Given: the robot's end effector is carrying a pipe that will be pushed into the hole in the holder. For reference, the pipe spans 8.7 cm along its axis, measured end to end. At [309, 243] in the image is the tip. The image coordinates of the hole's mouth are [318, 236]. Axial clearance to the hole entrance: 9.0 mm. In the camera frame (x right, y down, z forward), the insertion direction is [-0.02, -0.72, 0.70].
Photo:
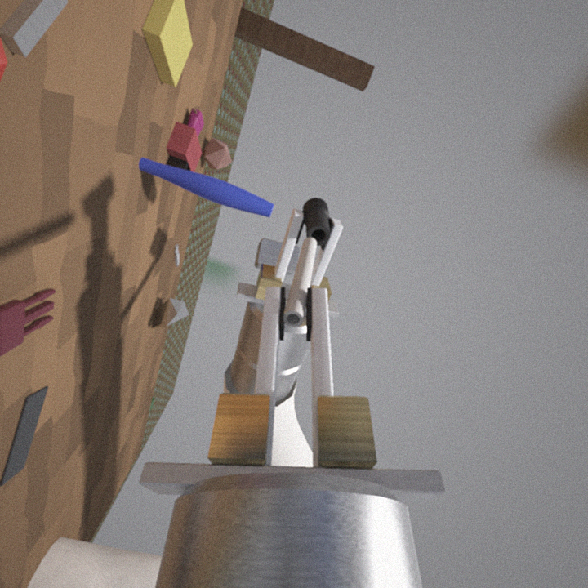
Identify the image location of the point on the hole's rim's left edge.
[311, 237]

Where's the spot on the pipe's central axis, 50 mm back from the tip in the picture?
[301, 279]

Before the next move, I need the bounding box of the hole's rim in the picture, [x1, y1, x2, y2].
[311, 229, 325, 242]

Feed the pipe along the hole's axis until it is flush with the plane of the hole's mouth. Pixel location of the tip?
[309, 235]

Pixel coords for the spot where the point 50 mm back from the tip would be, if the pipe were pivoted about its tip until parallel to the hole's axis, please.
[314, 298]

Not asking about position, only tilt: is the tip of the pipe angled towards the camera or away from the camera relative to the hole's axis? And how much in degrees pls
Away, 16°

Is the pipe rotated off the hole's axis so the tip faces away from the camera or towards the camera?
Away

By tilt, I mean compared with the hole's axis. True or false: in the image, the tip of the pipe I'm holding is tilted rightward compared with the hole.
True

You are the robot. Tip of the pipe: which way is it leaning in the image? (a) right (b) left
a

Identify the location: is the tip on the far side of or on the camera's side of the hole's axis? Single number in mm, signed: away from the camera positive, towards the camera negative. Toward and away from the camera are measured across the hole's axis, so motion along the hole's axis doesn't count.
-1.1
